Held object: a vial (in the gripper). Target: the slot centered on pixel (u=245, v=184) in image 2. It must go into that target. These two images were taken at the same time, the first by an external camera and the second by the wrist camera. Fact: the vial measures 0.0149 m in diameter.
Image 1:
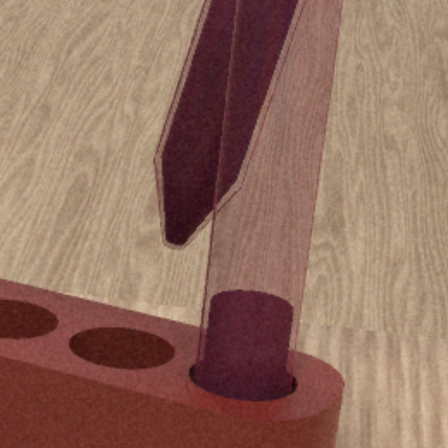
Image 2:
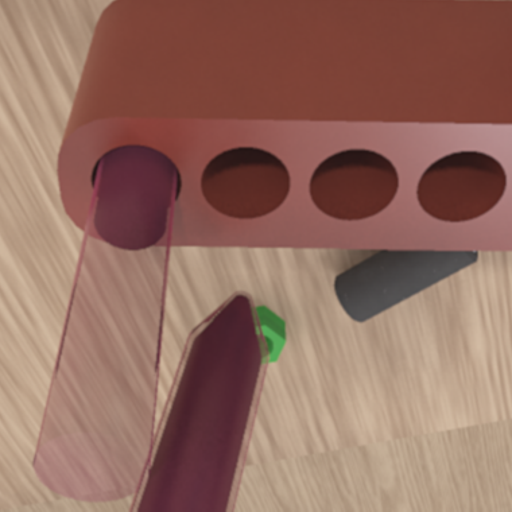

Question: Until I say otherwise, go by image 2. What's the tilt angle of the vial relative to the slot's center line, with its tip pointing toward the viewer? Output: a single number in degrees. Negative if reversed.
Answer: 0.5

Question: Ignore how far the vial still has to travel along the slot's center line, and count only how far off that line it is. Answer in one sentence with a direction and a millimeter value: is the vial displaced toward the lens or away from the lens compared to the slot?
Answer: It is displaced 18 mm away from the lens.

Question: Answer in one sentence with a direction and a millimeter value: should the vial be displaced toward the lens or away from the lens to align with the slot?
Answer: It should be displaced 18 mm toward the lens.

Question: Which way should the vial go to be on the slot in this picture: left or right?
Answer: right

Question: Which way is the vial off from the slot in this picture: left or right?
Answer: left

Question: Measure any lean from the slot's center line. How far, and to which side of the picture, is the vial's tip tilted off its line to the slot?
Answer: 11.8° to the right

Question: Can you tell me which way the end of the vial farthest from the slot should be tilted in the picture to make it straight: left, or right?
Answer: Right
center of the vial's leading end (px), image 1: [173, 245]
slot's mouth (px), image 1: [121, 347]
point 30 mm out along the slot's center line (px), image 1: [139, 165]
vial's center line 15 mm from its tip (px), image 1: [201, 162]
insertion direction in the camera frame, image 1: [-0.07, 0.92, 0.39]
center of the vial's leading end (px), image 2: [242, 297]
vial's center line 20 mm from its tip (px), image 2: [219, 379]
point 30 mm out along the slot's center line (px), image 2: [247, 296]
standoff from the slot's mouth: 12 mm
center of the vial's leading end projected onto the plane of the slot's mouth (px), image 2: [242, 255]
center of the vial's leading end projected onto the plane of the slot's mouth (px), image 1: [166, 313]

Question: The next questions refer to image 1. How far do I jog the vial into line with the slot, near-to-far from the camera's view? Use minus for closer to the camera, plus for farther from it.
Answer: -17 mm

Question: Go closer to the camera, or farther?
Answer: Closer.
